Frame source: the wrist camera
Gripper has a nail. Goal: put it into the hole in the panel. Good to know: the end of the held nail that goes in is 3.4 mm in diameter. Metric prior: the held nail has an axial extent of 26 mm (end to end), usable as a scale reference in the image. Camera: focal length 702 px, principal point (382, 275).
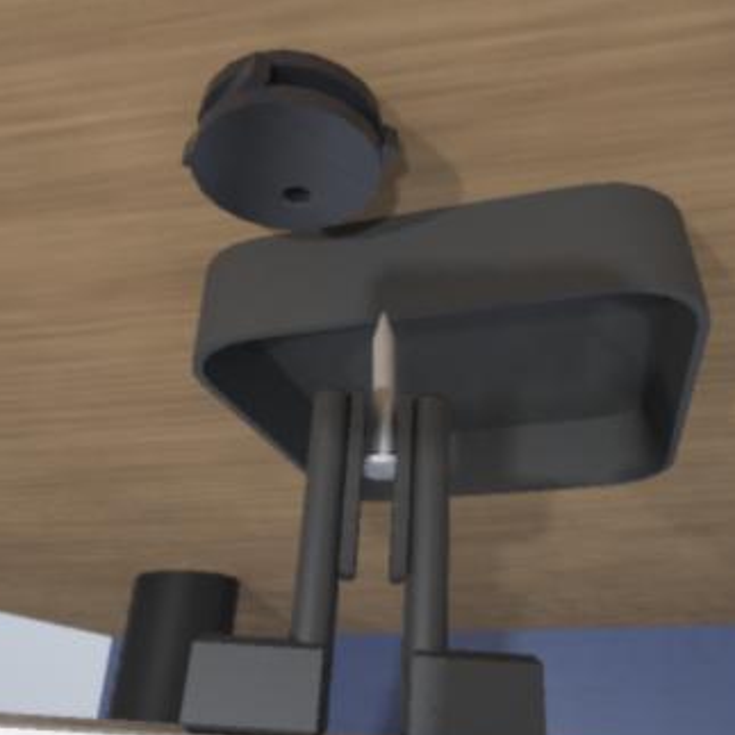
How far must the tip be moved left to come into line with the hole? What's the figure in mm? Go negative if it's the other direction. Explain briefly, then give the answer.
Tip at (384, 313), hole at (297, 196)
Gap along the axis ≈ 27.5 mm
Pushed straight in, it lands at (383, 184)
Its miss has a component of 86.0 px right
Scale that way ≈ 5.36 px/mm
Offset = 86.0 / 5.36 = 16.0 mm
Final answer: +16.0

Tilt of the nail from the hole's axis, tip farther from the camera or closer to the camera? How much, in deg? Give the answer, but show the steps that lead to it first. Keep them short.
Tip at (384, 313)
20 mm back along its center line: (384, 429)
If it were straight, that would be at (384, 430)
The difference has a component of 1.4 px closer to the camera
At about 2.51 px/mm, that's 1.4 / 2.51 = 0.6 mm
Its tail end leans asin(0.6 / 20) = 2° that way, so its tip points farther from the camera
Final answer: 2 deg farther

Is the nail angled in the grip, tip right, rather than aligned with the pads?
no

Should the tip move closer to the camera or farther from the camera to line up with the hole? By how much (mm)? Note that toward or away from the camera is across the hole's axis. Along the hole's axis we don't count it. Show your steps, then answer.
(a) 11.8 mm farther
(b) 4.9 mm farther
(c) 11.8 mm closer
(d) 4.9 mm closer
Tip at (384, 313), hole at (297, 196)
Gap along the axis ≈ 27.5 mm
Pushed straight in, it lands at (383, 184)
Its miss has a component of 16.9 px closer to the camera
Scale that way ≈ 3.46 px/mm
Offset = 16.9 / 3.46 = 4.9 mm
Final answer: b
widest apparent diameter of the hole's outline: 28 px
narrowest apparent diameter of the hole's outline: 17 px
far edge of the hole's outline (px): (297, 205)
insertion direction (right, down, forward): [0.00, -0.84, 0.55]
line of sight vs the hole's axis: 51 deg
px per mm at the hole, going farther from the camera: 3.4
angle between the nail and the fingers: 6 deg
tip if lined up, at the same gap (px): (286, 324)
